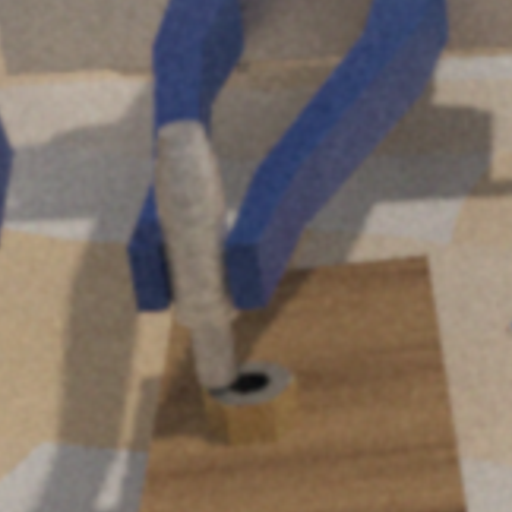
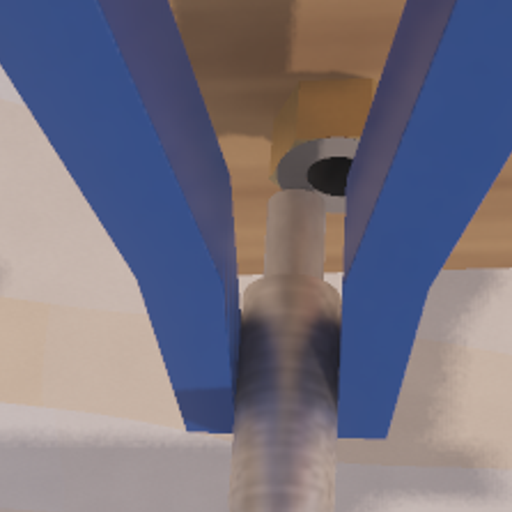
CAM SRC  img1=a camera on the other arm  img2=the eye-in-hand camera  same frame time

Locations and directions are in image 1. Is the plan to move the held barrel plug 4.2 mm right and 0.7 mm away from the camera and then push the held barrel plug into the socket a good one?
Yes. It's already straight, so go ahead.
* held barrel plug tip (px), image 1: [218, 381]
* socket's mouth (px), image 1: [249, 383]
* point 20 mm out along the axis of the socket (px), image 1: [229, 257]
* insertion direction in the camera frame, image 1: [0.11, 0.90, 0.42]
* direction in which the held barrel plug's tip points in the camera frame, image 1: [0.10, 0.90, 0.42]
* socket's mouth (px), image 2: [340, 176]
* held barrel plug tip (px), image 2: [297, 198]
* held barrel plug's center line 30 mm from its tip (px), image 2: [282, 493]
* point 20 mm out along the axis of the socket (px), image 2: [330, 366]
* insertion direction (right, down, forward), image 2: [0.05, -0.89, 0.46]
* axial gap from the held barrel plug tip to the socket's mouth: 1.5 mm
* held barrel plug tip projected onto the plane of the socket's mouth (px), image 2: [298, 185]
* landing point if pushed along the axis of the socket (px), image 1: [220, 390]
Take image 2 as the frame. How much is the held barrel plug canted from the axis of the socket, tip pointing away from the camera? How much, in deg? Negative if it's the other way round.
0
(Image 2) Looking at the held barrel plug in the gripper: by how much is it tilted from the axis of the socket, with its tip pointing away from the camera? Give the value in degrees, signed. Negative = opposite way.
0
